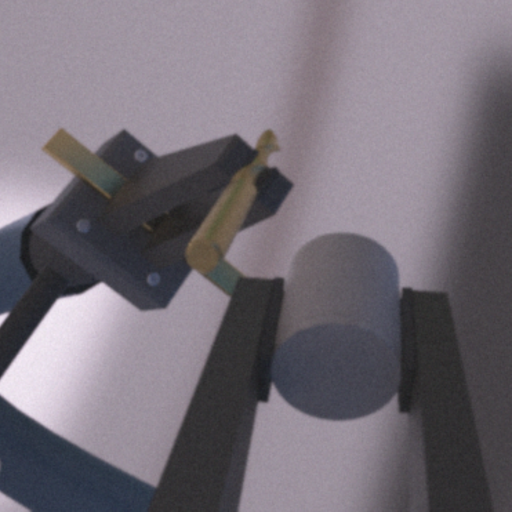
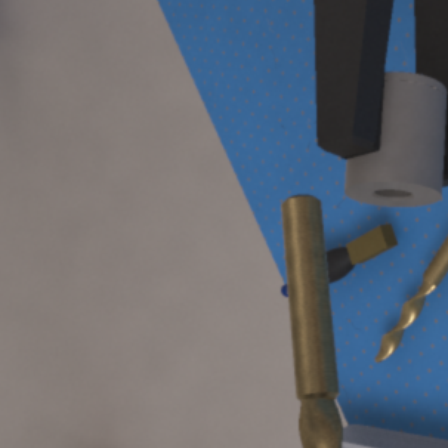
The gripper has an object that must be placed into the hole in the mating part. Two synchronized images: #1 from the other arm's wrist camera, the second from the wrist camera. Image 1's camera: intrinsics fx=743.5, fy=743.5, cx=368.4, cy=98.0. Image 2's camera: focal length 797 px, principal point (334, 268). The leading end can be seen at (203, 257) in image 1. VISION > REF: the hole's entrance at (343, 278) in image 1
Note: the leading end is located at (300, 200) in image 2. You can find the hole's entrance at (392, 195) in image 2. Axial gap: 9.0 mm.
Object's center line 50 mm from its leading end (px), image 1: (247, 182)
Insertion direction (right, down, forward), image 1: [-0.02, 0.43, -0.90]
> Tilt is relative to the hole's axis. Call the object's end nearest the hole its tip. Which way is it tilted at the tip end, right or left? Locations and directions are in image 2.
left
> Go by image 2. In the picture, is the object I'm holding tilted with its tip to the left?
Yes
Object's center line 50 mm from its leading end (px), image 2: (322, 442)
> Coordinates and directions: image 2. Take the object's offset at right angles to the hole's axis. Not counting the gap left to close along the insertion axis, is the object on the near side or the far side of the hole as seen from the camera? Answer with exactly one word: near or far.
near
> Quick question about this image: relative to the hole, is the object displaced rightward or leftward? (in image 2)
It's displaced leftward.
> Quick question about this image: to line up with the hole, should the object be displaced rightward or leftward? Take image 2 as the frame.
It should be displaced rightward.
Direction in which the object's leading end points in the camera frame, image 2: [-0.09, -0.95, 0.29]
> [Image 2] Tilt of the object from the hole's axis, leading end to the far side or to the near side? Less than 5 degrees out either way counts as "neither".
Far side
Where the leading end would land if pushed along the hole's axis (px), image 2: (304, 159)
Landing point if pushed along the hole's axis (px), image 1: (193, 283)
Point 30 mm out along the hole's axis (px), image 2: (385, 318)
